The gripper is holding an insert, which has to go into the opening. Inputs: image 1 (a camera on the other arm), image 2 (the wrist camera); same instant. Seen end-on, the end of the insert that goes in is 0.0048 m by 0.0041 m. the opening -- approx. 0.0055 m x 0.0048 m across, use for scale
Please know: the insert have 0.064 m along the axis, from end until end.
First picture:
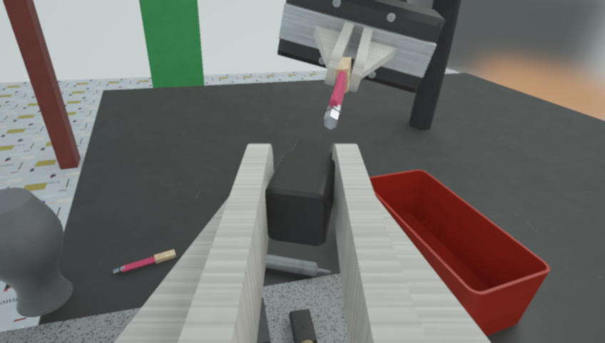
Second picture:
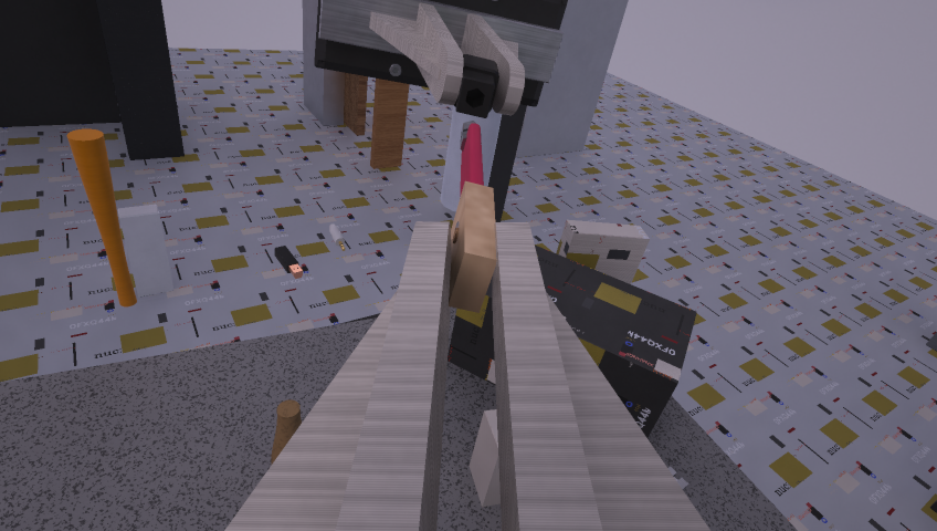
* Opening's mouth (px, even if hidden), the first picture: (315, 157)
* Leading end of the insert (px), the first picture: (330, 122)
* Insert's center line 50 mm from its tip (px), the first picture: (343, 75)
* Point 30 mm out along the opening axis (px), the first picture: (330, 112)
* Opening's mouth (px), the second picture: (475, 98)
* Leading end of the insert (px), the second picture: (470, 129)
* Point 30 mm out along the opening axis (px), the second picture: (475, 133)
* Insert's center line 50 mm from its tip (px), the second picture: (471, 231)
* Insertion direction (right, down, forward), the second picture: [0.01, -0.53, 0.85]
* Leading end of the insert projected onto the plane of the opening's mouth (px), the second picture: (471, 101)
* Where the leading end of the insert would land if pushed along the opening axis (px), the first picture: (318, 162)

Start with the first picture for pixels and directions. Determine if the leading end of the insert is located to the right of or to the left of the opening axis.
Right

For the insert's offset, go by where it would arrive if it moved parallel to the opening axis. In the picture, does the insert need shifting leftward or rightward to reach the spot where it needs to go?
It needs shifting leftward.

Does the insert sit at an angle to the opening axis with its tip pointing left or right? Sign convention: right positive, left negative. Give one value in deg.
1
